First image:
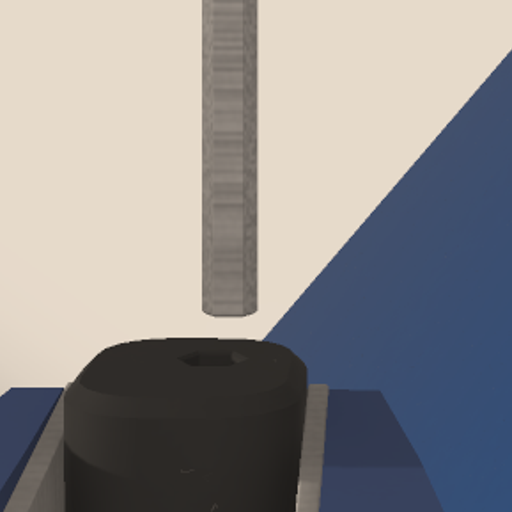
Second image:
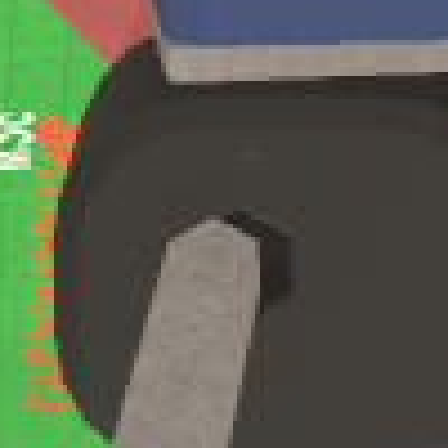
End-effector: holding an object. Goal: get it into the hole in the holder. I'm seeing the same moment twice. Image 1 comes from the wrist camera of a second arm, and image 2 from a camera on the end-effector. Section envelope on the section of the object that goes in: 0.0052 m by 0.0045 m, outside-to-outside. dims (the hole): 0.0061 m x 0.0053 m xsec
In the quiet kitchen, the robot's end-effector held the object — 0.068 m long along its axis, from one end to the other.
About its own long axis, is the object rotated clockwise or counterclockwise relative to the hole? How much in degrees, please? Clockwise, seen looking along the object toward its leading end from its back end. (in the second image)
1° counterclockwise

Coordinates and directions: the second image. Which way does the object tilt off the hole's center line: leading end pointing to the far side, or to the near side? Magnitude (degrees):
0°

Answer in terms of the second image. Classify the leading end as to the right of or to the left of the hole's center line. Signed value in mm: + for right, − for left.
-1.2

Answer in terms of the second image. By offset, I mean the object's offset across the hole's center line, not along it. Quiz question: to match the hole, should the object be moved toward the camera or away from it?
Away from it

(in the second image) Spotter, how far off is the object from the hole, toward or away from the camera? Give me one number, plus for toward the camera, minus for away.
+1.3 mm
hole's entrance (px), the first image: [212, 358]
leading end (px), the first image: [229, 313]
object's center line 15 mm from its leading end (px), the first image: [229, 153]
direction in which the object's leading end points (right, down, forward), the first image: [-0.01, 1.00, 0.06]
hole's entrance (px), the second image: [238, 265]
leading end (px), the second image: [214, 264]
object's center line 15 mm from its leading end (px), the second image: [189, 372]
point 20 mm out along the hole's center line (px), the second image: [220, 409]
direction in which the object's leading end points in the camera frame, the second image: [-0.01, -0.21, 0.98]
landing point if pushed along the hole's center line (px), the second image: [218, 238]
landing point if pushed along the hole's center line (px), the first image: [229, 355]

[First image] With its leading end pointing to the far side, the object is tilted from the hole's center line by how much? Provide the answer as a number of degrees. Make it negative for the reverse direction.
-2

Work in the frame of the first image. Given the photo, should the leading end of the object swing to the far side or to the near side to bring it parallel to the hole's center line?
far side
